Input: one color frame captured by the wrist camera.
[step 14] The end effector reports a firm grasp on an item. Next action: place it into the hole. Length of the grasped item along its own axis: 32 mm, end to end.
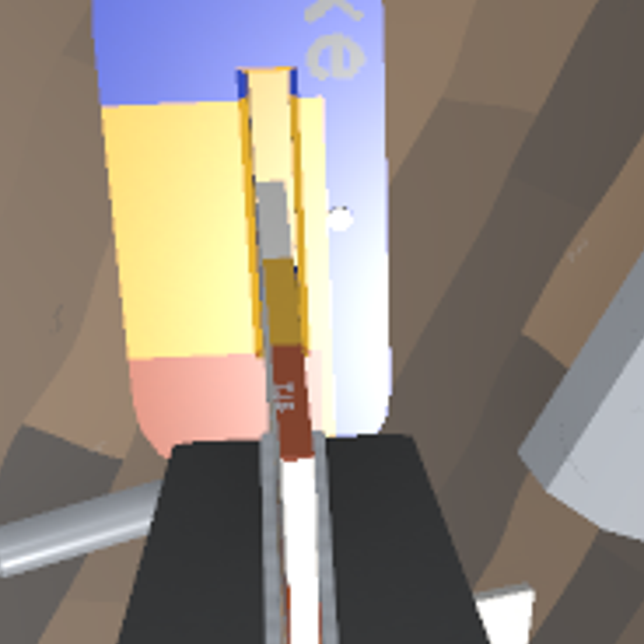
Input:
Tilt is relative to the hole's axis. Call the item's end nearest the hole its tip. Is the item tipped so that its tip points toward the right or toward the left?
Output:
Its tip points toward the left.

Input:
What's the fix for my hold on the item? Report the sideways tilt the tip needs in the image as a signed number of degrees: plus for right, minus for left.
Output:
1.9°

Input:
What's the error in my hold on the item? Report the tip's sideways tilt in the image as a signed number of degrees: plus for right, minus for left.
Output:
-1.9°
